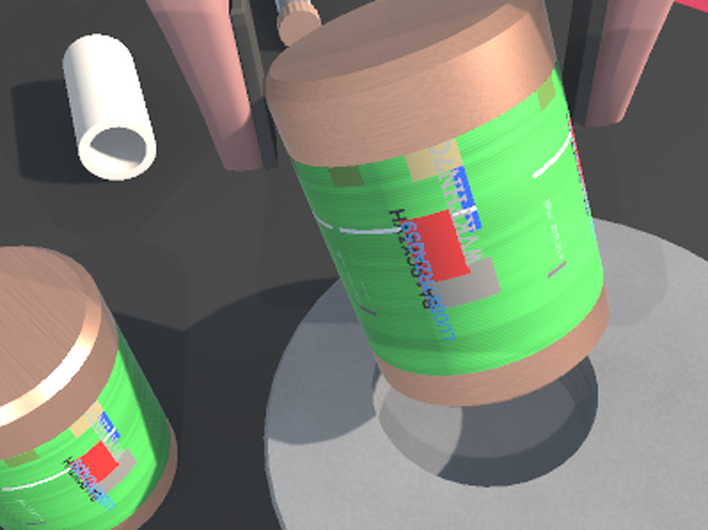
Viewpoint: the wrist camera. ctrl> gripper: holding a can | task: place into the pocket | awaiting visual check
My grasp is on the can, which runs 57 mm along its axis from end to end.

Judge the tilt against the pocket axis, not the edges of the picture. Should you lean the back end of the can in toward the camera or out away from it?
toward
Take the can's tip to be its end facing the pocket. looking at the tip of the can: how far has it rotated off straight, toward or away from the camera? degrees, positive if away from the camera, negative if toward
-17°
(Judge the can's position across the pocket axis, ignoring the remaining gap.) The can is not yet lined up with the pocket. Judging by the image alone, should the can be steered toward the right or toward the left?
Toward the left
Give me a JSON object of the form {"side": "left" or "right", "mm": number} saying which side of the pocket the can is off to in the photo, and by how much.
{"side": "right", "mm": 1}
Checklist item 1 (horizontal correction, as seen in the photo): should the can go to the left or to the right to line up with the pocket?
Left
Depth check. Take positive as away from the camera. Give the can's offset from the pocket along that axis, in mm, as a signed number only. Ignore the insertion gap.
+1
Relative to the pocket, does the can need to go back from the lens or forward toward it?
Forward toward the lens, 1 mm.
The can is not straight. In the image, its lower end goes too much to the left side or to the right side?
right
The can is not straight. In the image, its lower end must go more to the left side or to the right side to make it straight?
left
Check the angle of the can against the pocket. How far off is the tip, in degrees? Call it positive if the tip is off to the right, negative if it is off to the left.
+19°
